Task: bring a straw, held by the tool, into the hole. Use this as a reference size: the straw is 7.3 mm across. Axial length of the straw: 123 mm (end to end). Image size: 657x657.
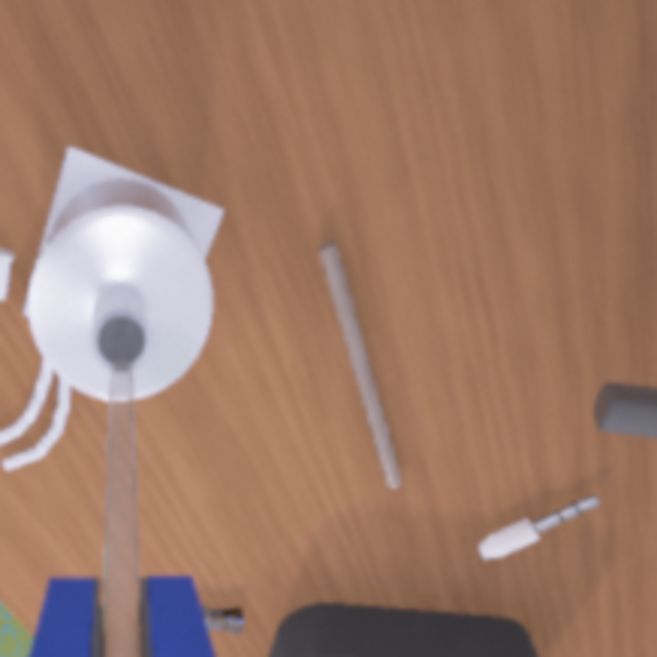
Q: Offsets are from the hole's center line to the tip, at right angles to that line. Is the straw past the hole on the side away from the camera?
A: Yes

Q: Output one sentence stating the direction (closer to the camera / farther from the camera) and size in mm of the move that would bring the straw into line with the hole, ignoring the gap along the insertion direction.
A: Move it 8.7 mm closer to the camera.

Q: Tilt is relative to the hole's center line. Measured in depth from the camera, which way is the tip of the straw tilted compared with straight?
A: Toward the camera

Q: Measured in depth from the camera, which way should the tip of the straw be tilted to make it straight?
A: Away from the camera
